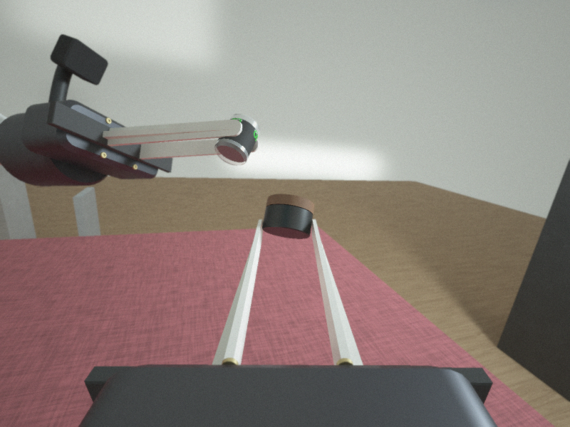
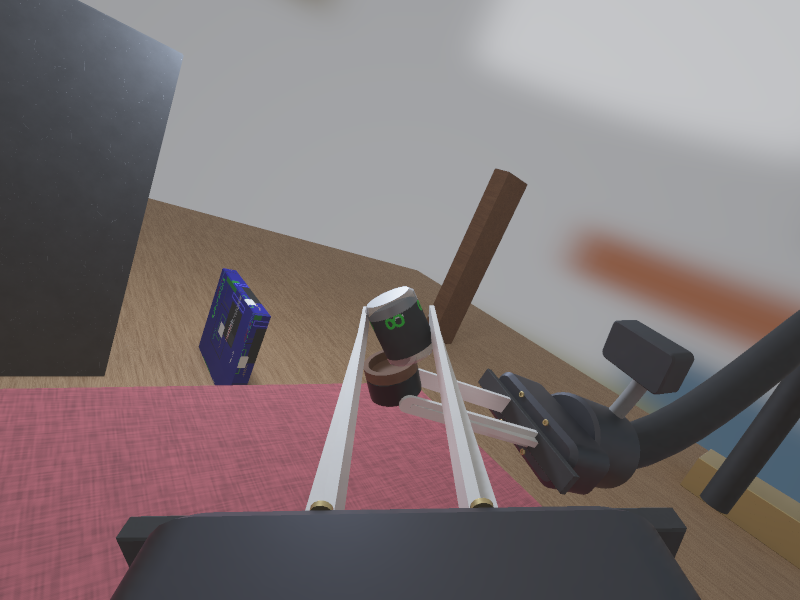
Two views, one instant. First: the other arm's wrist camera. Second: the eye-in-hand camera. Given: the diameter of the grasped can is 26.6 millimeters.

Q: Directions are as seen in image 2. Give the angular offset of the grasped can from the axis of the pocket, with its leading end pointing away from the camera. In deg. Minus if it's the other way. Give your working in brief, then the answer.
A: If it were straight, the grasped can would be seen about 62° from end-on
It's seen about 68° from end-on
Its back end leans 68 - 62 = 6° away from the camera, so its leading end points towards the camera
So: -6

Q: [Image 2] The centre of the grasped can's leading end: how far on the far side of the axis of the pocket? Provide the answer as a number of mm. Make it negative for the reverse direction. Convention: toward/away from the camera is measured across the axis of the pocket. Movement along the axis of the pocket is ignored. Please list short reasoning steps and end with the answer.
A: Image 2: leading end at [413, 354], pocket at [389, 360]
Image 1: leading end at [229, 156], pocket at [290, 202]
Let g be the gap along the axis, d the offset away from image 2's camera, and s the offset to the right in image 2
s ≈ 14.7 mm
In image 2 it looks 0.4 mm out along the axis: 0.88 g + 0.48 d - 0.02 s = 0.4
In image 1 it looks -52.1 mm across the axis (right is positive): 0.98 d - 0.2 s = -52.1
Solving: g = 28.2 mm, d = -50.2 mm
So: -50.2

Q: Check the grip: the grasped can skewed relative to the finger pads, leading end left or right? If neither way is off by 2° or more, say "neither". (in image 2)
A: Right

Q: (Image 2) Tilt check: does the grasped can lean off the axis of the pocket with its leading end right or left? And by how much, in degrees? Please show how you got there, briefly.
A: Leading end at [413, 354]
30 mm back along its center line: [390, 303]
If it were straight, that would be at [403, 301]
The difference has a component of 13.2 px left
At about 2.02 px/mm, that's 13.2 / 2.02 = 6.5 mm
Its back end leans asin(6.5 / 30) = 13° that way, so its leading end points right
So: Right, 13°
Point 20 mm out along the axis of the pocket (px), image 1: [294, 178]
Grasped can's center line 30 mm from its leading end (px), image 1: [243, 128]
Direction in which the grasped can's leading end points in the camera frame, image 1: [-0.29, 0.85, -0.44]
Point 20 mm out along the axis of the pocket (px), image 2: [383, 333]
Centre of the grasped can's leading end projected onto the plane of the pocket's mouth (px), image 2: [422, 399]
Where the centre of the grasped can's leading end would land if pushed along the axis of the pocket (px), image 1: [221, 189]

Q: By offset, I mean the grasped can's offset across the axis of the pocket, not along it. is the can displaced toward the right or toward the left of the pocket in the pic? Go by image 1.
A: toward the left

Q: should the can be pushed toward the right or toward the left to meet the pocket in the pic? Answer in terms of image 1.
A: toward the right
